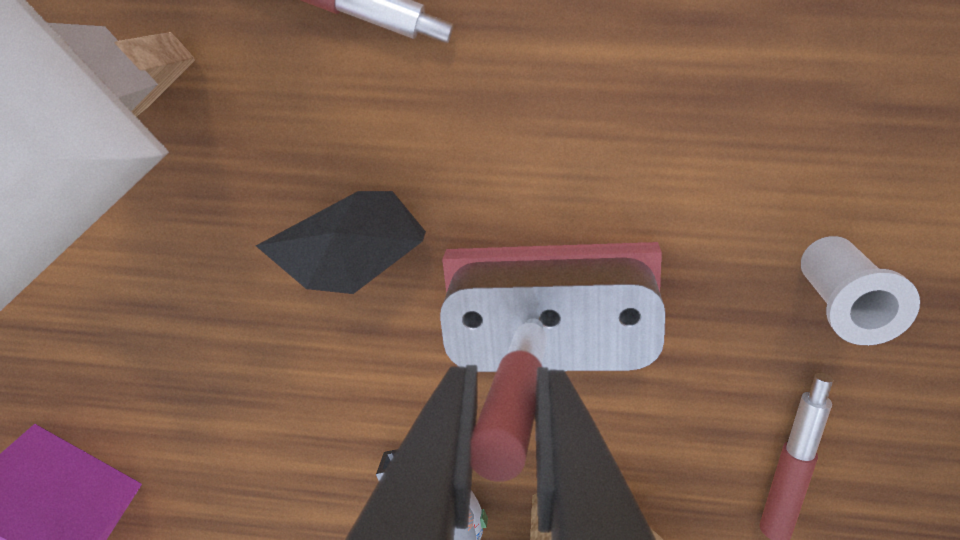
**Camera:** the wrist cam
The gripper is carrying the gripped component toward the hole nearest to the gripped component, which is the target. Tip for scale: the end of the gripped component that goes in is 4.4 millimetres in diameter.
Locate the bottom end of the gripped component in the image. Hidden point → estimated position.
(533, 326)
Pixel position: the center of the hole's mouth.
(549, 318)
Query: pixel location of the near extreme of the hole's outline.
(550, 310)
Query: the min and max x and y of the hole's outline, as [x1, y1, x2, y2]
[540, 310, 559, 327]
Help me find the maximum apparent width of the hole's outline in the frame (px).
20 px
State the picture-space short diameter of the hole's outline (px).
17 px
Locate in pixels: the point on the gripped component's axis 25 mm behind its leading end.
(520, 371)
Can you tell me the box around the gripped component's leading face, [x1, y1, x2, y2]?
[524, 318, 543, 335]
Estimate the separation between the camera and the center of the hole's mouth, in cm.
14.9 cm
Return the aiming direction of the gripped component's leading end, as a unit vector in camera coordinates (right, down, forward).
[0.18, -0.26, 0.95]
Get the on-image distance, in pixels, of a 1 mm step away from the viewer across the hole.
3.7
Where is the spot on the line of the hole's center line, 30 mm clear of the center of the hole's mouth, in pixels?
(548, 397)
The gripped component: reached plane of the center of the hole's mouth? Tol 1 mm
yes
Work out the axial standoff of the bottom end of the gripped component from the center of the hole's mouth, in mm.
0.5 mm
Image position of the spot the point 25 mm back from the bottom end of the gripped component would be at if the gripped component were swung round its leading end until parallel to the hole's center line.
(529, 391)
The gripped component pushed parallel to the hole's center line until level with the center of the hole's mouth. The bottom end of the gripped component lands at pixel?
(533, 325)
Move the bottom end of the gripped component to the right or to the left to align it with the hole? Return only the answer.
right
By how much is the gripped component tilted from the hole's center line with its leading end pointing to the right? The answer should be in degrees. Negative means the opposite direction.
4
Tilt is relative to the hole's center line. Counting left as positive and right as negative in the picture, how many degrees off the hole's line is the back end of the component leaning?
4°
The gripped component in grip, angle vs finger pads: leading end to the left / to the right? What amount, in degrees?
right, 8°
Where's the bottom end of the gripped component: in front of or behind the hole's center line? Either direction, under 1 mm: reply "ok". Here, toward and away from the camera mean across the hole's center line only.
behind
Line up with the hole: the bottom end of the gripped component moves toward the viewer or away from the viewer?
toward
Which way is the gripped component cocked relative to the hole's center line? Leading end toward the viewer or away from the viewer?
away
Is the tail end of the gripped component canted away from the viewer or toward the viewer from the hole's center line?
toward
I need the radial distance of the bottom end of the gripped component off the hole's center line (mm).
4.2 mm
